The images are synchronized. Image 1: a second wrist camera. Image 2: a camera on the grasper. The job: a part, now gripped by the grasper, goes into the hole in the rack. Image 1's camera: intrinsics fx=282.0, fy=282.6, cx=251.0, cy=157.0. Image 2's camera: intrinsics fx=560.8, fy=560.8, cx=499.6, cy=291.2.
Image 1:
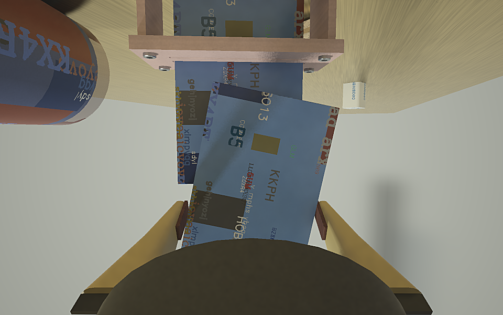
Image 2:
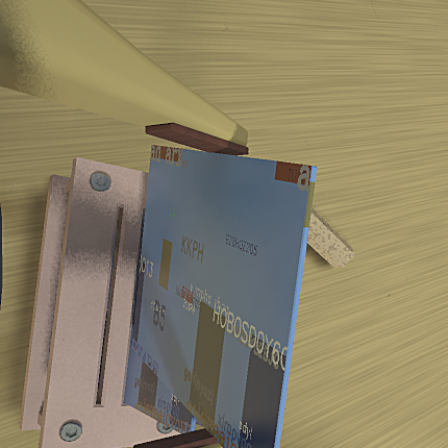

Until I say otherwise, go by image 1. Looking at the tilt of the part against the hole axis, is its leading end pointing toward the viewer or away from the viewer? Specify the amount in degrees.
away, 1°
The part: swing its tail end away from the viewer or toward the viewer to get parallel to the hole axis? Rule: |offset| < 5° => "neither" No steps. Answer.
neither
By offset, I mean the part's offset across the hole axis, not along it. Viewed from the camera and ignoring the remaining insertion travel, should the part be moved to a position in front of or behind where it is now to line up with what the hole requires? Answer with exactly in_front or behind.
in_front
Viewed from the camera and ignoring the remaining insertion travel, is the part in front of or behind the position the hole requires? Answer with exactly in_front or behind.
behind
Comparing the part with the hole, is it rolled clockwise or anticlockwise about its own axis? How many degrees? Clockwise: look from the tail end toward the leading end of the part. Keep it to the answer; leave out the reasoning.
anticlockwise, 4°
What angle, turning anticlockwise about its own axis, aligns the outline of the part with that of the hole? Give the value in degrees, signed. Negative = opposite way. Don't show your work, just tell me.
-4
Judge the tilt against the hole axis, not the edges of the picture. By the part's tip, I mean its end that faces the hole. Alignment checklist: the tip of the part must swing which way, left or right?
left
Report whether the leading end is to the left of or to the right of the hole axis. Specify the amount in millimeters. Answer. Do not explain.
right, 14.9 mm
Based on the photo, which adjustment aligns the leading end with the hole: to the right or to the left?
left
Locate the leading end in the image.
x=276, y=94
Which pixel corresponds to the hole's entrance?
x=240, y=58
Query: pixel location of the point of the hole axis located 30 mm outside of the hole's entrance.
x=240, y=134
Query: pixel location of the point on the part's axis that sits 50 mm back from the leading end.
x=252, y=209
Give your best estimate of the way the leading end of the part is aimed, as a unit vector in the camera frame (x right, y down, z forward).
[0.20, -0.97, -0.09]
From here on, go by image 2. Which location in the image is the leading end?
x=143, y=248
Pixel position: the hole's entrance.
x=110, y=304
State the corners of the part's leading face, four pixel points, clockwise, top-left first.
x=150, y=150, x=154, y=150, x=135, y=343, x=131, y=343
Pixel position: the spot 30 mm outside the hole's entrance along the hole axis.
x=142, y=308
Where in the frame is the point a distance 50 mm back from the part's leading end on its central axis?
x=211, y=289
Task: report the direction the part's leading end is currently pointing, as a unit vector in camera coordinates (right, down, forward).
[-0.70, -0.21, 0.68]
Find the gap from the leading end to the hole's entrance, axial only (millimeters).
13.6 mm
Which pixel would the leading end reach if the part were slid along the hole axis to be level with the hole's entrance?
x=128, y=250
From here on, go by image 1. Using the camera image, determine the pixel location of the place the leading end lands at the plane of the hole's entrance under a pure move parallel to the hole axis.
x=276, y=61
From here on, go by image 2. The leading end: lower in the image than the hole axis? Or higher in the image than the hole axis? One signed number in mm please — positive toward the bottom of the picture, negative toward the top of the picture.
-14.8
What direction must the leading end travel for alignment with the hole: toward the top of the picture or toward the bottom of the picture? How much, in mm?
down, 14.8 mm
